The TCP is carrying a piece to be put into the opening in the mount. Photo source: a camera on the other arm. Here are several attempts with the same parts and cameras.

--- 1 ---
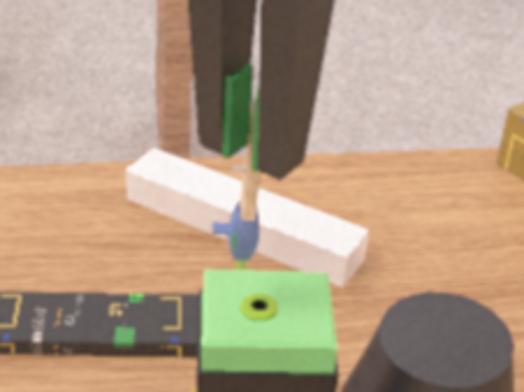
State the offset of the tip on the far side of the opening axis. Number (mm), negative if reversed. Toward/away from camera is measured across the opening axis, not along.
3.1
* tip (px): (239, 267)
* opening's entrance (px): (259, 305)
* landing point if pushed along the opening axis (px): (237, 295)
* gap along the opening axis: 9.4 mm

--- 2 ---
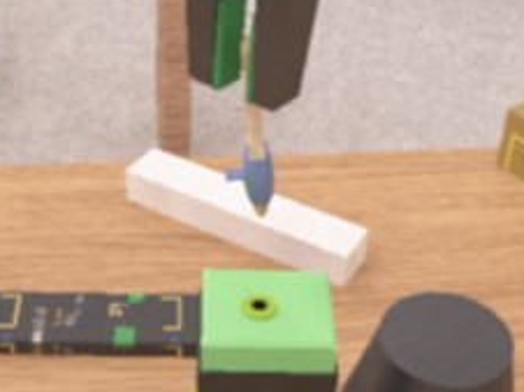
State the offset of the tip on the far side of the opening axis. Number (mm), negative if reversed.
3.0
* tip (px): (261, 215)
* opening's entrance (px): (259, 305)
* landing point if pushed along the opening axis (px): (256, 297)
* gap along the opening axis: 25.7 mm

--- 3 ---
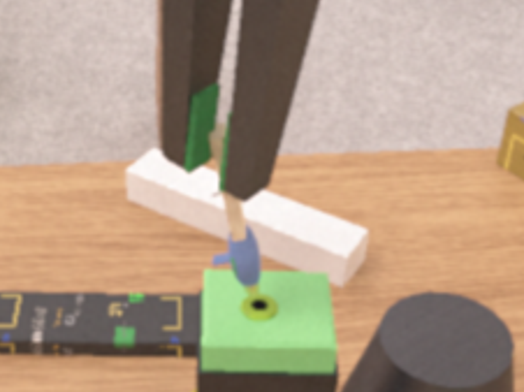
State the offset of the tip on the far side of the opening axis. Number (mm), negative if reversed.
-1.1
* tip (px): (253, 295)
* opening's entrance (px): (259, 305)
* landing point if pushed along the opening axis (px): (252, 307)
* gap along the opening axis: 4.2 mm

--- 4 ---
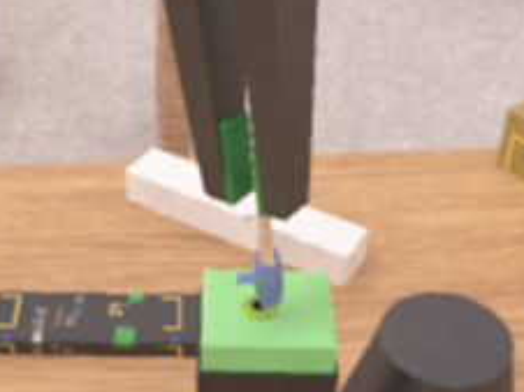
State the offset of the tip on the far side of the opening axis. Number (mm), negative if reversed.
-3.2
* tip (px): (271, 313)
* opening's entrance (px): (259, 305)
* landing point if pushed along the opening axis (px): (271, 314)
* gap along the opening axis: 0.3 mm

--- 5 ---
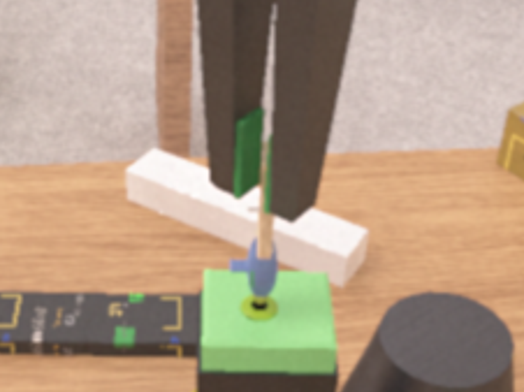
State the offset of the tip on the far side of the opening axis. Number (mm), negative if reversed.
0.0
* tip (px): (259, 301)
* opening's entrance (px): (259, 305)
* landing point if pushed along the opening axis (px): (259, 305)
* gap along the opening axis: 1.3 mm

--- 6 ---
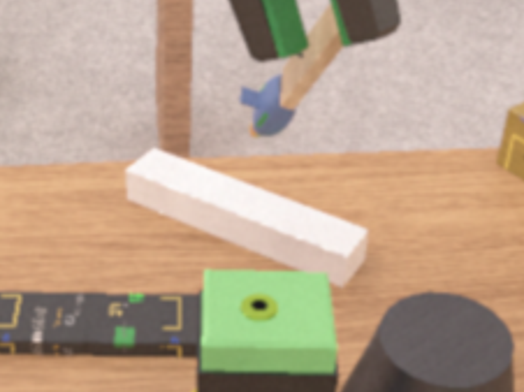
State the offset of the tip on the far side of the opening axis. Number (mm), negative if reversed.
-0.8
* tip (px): (254, 133)
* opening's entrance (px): (259, 305)
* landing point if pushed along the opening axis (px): (244, 306)
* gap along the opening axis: 50.5 mm

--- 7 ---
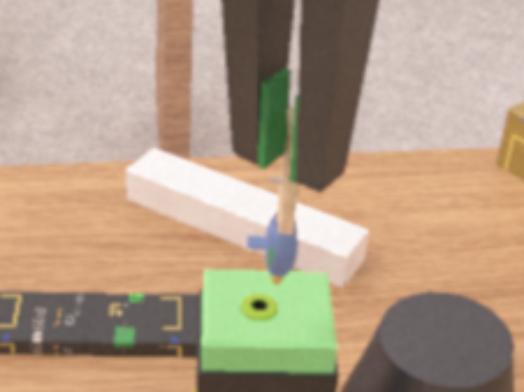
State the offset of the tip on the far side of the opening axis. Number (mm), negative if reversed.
-8.6
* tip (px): (276, 282)
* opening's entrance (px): (259, 305)
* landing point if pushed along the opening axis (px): (272, 329)
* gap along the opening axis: 15.2 mm

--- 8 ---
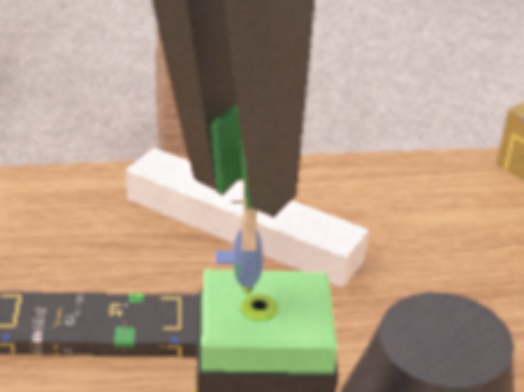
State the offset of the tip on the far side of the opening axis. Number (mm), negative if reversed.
1.7
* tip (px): (246, 291)
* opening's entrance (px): (259, 305)
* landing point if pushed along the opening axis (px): (246, 299)
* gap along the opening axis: 2.8 mm
